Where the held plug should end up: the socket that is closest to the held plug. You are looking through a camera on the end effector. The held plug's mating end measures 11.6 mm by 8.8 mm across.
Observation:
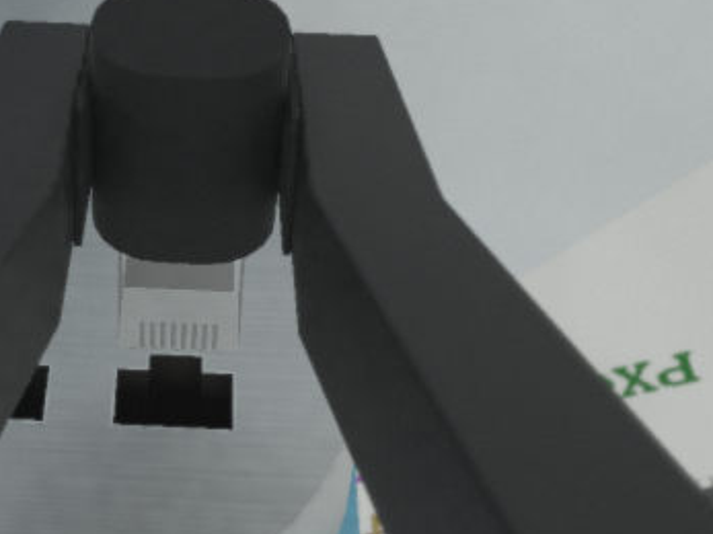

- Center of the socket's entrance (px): (174, 399)
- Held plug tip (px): (178, 325)
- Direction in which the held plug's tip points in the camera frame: [-0.01, 0.79, 0.61]
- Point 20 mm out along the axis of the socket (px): (179, 263)
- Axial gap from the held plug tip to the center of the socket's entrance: 11.4 mm
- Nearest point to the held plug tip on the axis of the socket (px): (177, 324)
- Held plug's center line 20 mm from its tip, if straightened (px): (184, 176)
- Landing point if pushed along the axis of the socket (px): (175, 400)
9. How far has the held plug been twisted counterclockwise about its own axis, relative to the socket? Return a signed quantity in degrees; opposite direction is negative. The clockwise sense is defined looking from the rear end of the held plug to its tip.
0
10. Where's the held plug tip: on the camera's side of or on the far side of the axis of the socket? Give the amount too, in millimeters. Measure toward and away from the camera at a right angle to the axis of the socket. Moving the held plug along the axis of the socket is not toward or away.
0.1 mm to the camera's side
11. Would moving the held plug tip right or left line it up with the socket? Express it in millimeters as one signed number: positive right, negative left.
-0.2
